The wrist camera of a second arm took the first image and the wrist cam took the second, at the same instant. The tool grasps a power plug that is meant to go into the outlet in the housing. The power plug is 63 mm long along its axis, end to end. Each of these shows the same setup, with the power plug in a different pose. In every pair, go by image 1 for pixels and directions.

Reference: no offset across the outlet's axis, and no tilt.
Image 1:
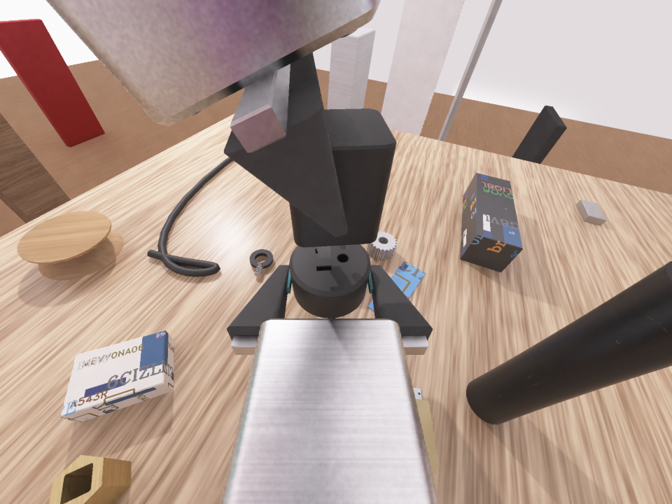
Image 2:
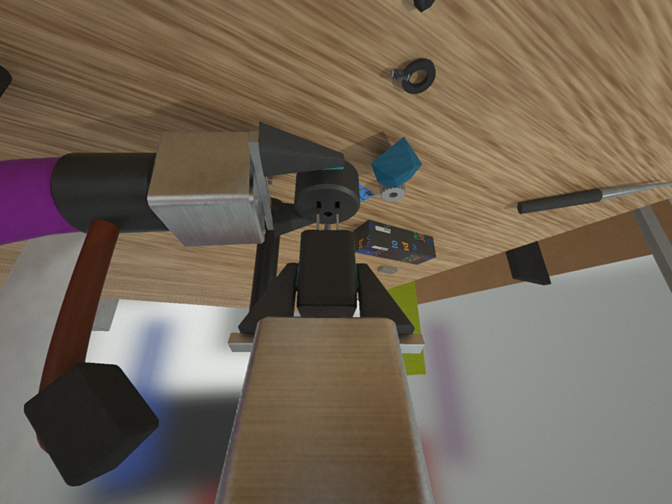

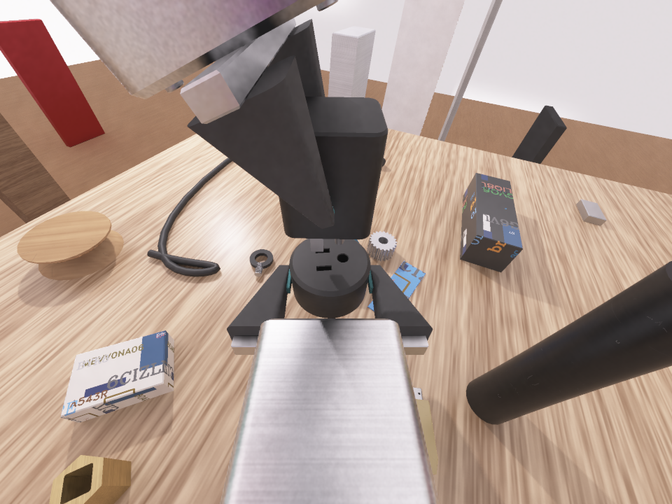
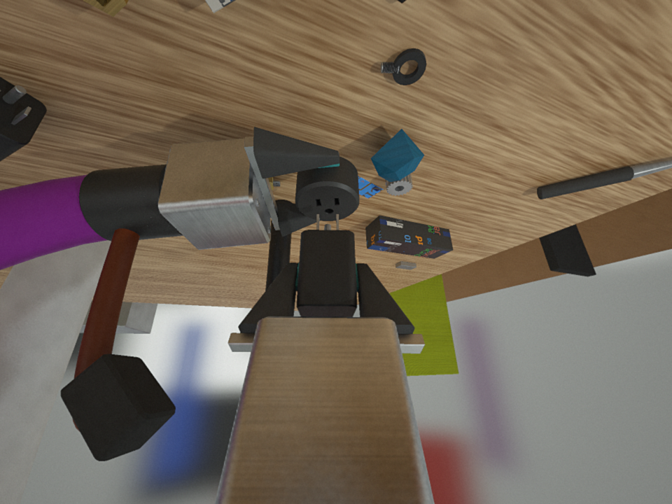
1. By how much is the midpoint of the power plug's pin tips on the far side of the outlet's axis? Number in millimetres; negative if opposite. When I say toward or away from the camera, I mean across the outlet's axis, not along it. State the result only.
-0.2
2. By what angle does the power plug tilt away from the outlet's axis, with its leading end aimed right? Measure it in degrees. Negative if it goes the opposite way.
0.0
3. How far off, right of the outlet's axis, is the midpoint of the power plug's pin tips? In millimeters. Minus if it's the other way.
-2.7
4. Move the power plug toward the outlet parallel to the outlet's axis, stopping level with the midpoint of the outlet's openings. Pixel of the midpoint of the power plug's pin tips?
(327, 258)
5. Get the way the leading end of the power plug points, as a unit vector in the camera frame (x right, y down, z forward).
[-0.01, 0.67, 0.74]
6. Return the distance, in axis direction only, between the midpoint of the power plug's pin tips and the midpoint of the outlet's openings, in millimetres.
13.5 mm

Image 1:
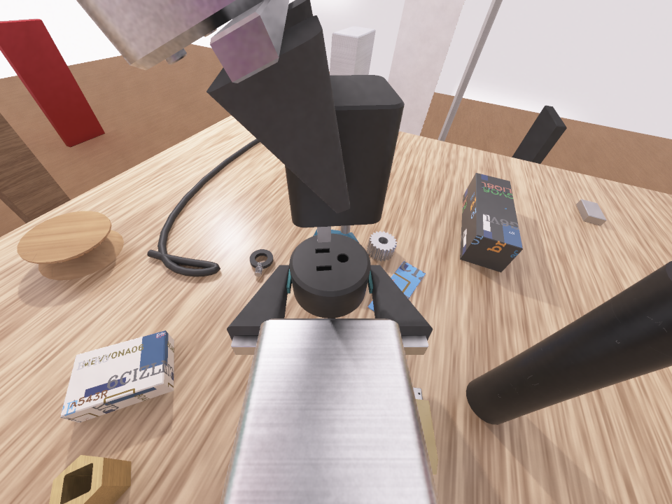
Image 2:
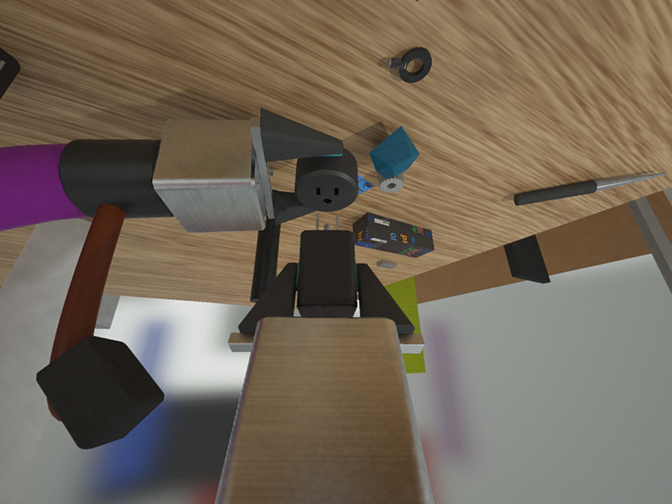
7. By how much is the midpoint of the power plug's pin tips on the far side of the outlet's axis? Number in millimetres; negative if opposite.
0.2
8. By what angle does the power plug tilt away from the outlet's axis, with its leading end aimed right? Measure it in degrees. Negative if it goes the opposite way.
0.1
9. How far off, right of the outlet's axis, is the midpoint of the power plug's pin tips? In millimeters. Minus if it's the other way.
0.2
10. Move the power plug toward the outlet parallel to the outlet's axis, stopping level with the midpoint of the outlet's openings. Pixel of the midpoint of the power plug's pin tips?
(332, 258)
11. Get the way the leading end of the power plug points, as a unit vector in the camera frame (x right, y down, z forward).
[-0.01, 0.67, 0.74]
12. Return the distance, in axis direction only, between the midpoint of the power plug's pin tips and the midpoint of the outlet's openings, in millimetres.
20.3 mm

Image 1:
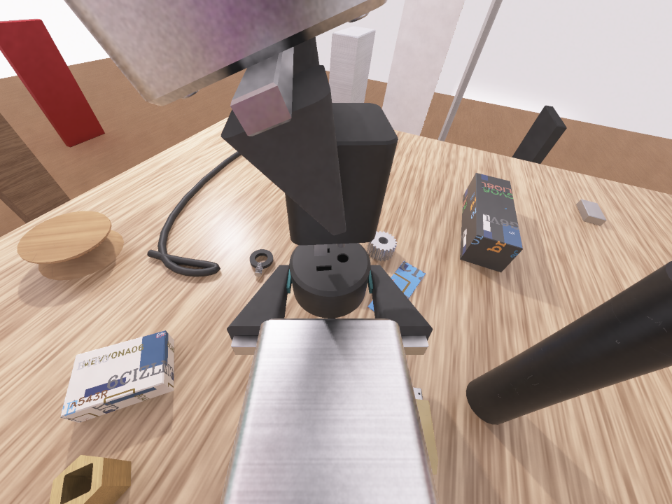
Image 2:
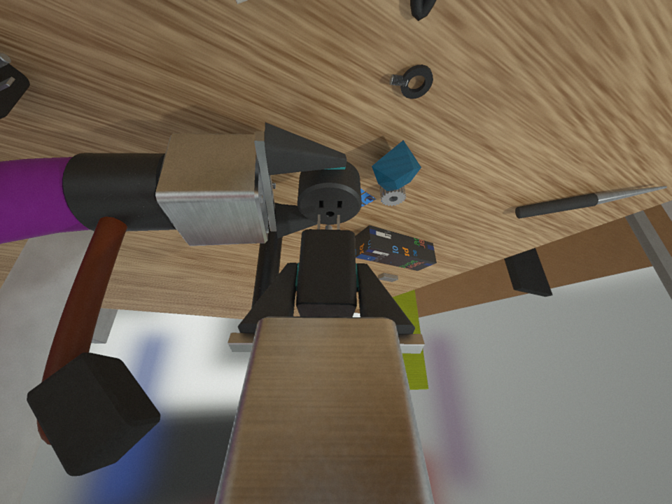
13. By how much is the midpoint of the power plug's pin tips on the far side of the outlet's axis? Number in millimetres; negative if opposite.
-1.2
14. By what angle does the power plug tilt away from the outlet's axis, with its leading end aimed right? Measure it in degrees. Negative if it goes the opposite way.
-1.3
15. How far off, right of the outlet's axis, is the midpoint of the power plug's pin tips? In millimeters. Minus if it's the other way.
-1.7
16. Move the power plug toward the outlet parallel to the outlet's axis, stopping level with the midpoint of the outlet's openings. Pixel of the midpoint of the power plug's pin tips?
(329, 260)
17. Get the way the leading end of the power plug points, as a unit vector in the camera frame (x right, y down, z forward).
[-0.03, 0.66, 0.75]
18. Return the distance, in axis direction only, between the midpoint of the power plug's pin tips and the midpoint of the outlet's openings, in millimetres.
11.9 mm

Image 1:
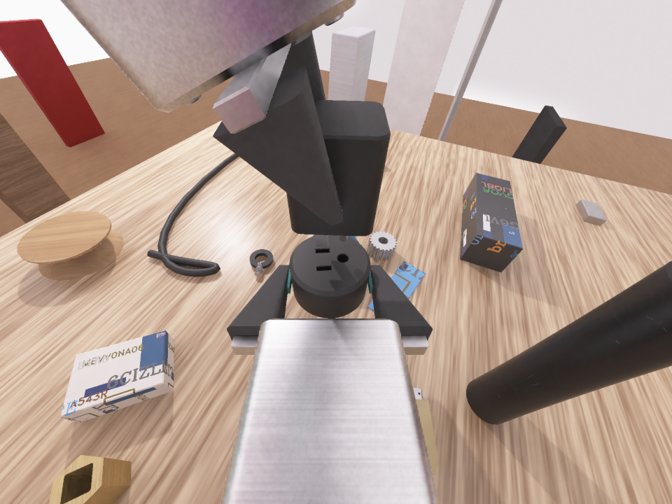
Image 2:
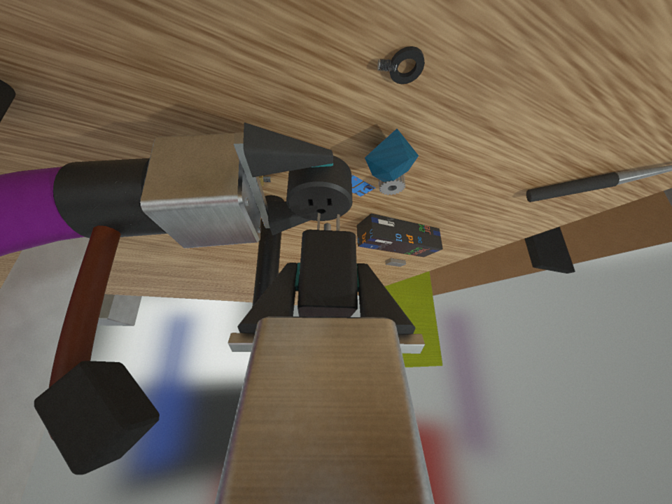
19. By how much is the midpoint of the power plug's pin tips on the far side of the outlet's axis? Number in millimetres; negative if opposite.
5.2
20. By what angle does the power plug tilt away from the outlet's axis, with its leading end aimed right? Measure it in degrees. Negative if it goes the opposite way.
0.1
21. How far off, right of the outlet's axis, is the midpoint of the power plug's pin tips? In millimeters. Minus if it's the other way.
-0.4
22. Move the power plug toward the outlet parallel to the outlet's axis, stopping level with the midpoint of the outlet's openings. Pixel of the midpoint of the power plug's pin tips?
(331, 251)
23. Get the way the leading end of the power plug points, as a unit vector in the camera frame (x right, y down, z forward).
[-0.01, 0.66, 0.75]
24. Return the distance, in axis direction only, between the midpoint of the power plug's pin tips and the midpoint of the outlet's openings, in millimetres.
10.6 mm

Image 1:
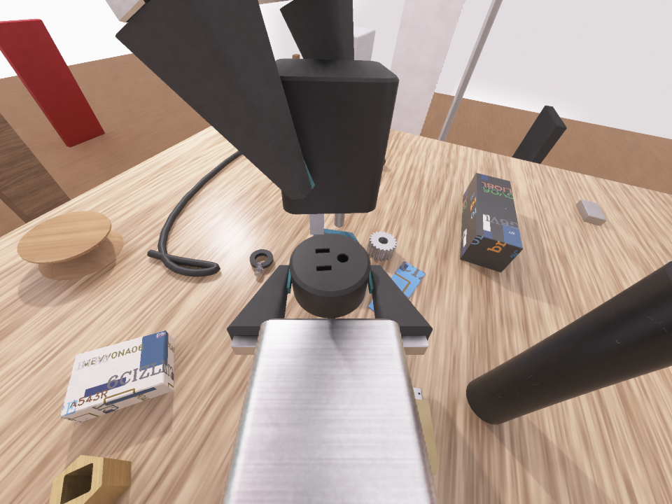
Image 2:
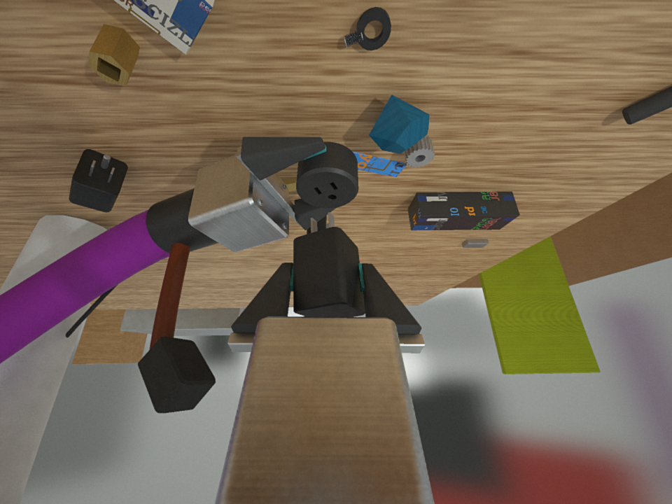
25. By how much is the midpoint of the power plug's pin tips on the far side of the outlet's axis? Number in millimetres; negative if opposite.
-0.5
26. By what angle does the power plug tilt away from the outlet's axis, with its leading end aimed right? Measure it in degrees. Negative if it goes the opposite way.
-1.2
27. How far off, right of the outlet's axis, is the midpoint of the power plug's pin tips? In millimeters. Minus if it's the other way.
-3.1
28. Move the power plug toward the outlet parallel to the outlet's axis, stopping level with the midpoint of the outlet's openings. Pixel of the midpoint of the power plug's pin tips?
(326, 259)
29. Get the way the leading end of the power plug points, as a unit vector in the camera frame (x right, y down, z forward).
[-0.03, 0.72, 0.69]
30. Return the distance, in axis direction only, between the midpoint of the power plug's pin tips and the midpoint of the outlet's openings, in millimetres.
25.4 mm
